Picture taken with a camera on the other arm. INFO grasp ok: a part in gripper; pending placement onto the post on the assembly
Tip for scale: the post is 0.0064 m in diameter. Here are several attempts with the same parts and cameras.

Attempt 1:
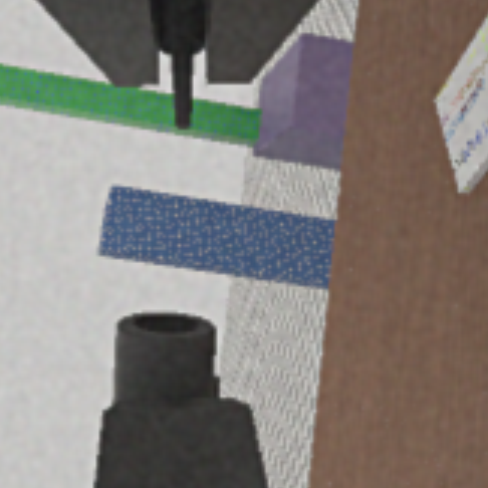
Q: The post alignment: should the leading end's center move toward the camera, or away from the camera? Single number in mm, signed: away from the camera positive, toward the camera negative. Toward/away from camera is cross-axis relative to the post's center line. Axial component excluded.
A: 0

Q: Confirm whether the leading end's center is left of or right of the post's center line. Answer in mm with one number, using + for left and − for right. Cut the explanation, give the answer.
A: 2
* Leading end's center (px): (166, 323)
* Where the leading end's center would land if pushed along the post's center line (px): (164, 126)

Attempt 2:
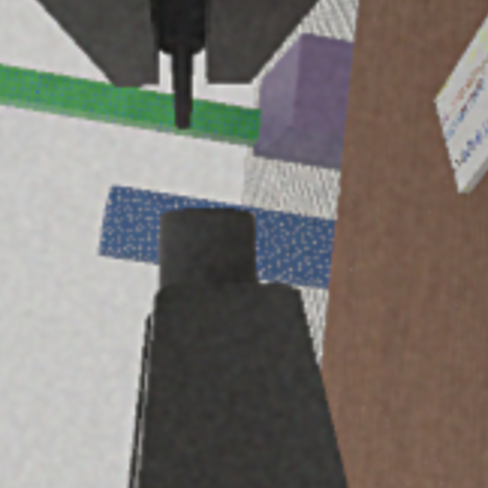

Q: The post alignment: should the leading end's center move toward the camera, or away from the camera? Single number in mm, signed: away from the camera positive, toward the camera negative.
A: 0

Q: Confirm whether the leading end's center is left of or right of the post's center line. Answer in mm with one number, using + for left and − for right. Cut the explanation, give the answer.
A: -2
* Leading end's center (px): (207, 214)
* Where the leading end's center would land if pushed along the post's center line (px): (204, 126)

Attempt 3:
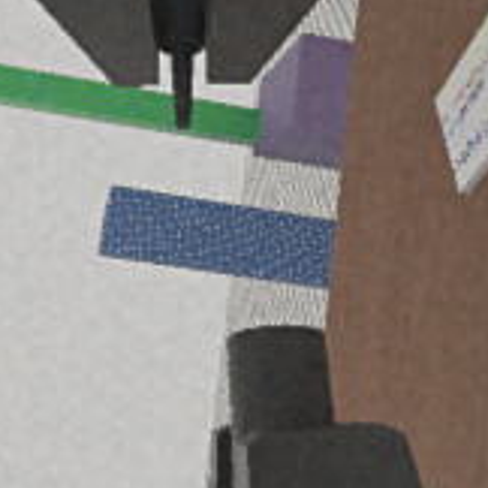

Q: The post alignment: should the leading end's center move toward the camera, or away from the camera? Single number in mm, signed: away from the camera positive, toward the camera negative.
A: -3

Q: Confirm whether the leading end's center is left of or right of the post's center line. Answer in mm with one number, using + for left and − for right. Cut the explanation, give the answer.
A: -10
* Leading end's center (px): (275, 335)
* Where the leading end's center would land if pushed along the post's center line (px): (263, 132)

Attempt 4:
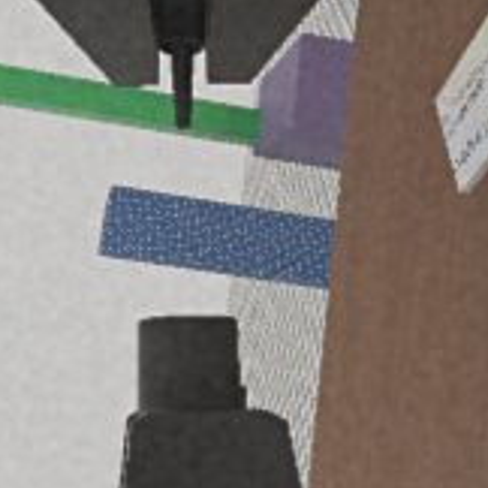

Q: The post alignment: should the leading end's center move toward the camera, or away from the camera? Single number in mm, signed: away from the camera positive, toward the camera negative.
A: 0

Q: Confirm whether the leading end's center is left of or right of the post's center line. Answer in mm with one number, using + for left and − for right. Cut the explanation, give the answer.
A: 0
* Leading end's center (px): (187, 319)
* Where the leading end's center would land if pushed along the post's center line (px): (183, 126)

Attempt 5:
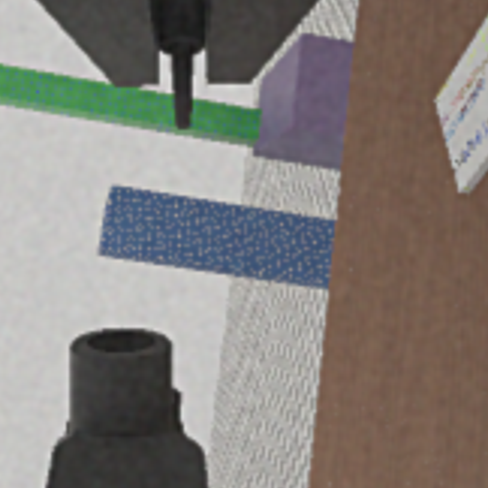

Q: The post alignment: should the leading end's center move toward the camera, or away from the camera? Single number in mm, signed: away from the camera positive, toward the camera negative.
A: 0

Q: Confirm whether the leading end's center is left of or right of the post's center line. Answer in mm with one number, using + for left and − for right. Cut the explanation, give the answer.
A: 7
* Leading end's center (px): (121, 341)
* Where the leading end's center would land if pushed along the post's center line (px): (122, 125)

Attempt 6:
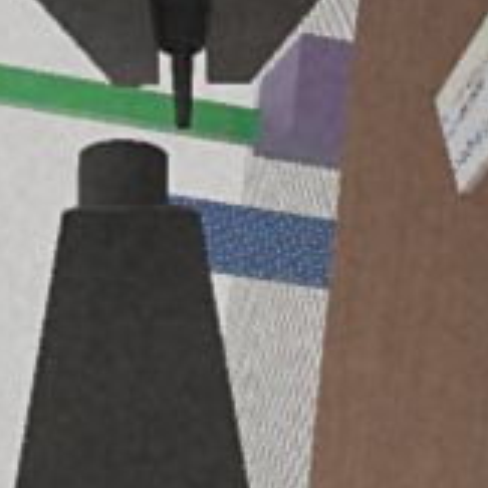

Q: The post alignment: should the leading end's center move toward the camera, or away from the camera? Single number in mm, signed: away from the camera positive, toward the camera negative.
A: -4

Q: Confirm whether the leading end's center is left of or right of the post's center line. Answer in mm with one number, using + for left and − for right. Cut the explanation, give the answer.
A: 7
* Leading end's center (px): (123, 153)
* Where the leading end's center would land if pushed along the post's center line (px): (123, 137)

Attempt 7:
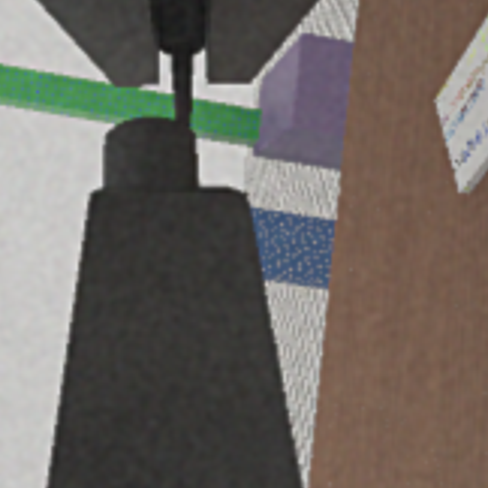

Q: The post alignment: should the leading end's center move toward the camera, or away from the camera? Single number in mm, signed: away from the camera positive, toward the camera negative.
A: 0

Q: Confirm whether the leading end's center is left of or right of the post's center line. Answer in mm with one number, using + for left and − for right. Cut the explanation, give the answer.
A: 4
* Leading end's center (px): (150, 140)
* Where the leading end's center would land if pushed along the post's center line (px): (150, 126)
